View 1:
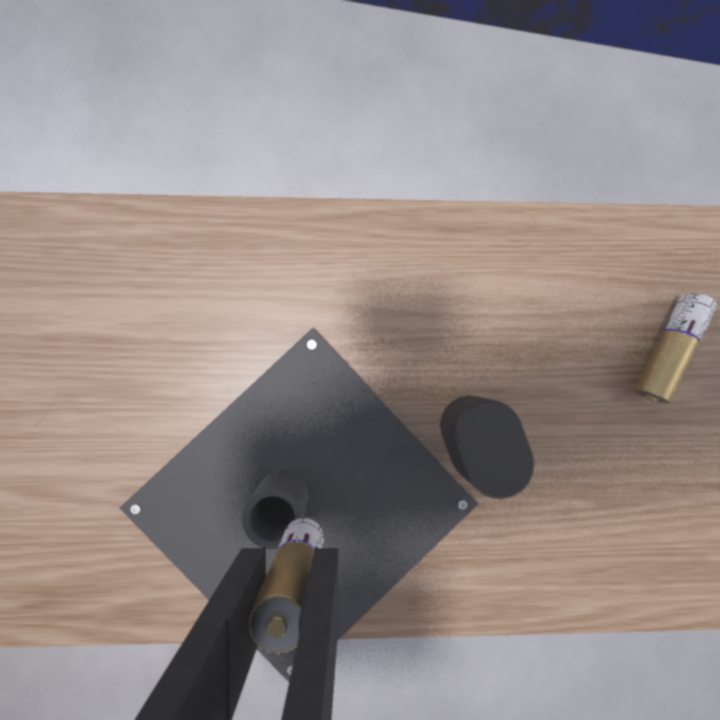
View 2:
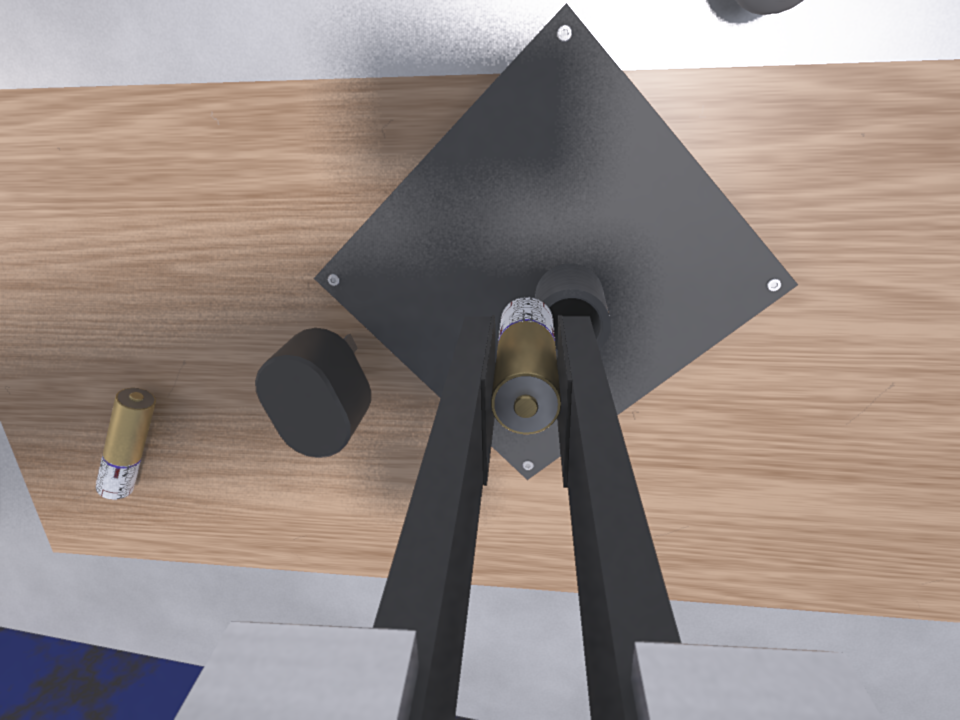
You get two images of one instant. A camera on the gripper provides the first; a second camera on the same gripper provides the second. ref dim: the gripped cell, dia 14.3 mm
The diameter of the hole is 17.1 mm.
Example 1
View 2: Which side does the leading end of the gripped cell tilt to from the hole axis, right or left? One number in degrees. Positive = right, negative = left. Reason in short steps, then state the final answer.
Leading end at (526, 321)
50 mm back along its center line: (525, 405)
If it were straight, that would be at (515, 405)
The difference has a component of 10.4 px right
At about 4.93 px/mm, that's 10.4 / 4.93 = 2.1 mm
Its tail end leans asin(2.1 / 50) = 2° that way, so its leading end points left
Answer: -2
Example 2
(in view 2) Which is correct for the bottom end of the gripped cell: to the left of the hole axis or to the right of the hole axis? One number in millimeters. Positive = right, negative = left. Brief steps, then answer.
Leading end at (526, 321), hole at (570, 326)
Gap along the axis ≈ 7.2 mm
Pushed straight in, it lands at (527, 312)
Its miss has a component of 43.5 px left
Scale that way ≈ 3.46 px/mm
Offset = 43.5 / 3.46 = 12.6 mm
Answer: -12.6
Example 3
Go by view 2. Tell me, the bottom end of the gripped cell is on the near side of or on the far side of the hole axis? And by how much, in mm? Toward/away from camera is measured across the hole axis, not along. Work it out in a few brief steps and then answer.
View 2: leading end at (526, 321), hole at (570, 326)
View 1: leading end at (304, 537), hole at (272, 519)
Let g be the gap along the axis, d the offset away from view 2's camera, and s the offset to the right in view 2
s ≈ -12.6 mm
In view 2 it looks -2.4 mm out along the axis: 0.35 g + 0.93 d + 0.1 s = -2.4
In view 1 it looks 1.5 mm out along the axis: 0.37 g - 0.85 d + 0.37 s = 1.5
Solving: g = 7.4 mm, d = -4.0 mm
Answer: Near side, 4.0 mm
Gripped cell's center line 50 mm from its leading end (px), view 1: (277, 624)
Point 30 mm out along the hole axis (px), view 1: (256, 555)
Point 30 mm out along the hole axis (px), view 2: (573, 369)
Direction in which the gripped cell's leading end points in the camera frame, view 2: [0.08, -0.40, 0.91]
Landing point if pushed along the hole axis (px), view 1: (305, 529)
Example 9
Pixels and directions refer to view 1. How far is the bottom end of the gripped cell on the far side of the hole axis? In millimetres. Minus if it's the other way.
+0.1
